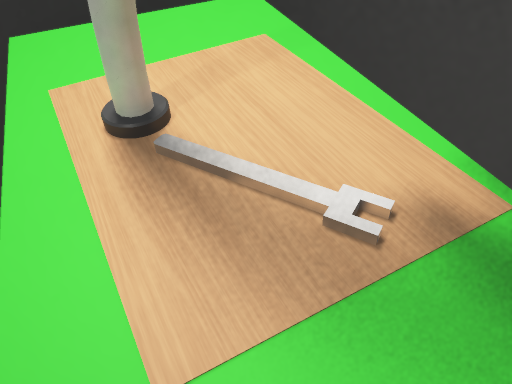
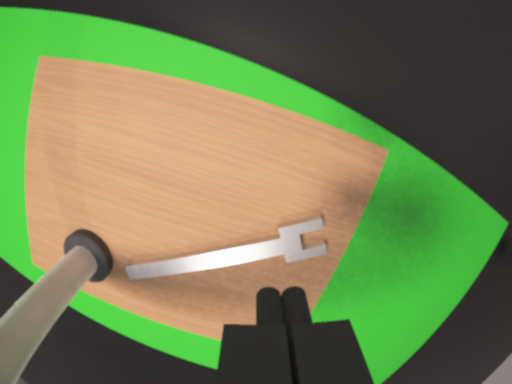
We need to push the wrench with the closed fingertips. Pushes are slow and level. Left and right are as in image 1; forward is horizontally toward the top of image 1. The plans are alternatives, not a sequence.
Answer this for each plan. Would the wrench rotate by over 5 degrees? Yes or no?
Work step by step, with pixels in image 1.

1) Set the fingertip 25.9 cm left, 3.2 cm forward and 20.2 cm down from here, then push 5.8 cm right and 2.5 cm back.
Center of mass: (269, 181)
Path: (141, 150) to (186, 161)
Looking along the push, its line passes 0.1 cm right of the center of mass.
That leaves almost no lever to turn it.
Answer: No

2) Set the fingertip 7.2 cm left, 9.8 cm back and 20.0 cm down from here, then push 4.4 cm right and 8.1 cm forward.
Center of mass: (269, 181)
Path: (303, 223) to (336, 169)
Looking along the push, its line passes 5.9 cm right of the center of mass.
Pushing on the right turns it counterclockwise.
Answer: Yes

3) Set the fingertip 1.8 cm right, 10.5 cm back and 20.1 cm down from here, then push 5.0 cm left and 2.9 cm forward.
Center of mass: (269, 181)
Path: (396, 226) to (340, 206)
The line of the push goes through the center of mass.
That leaves almost no lever to turn it.
Answer: No
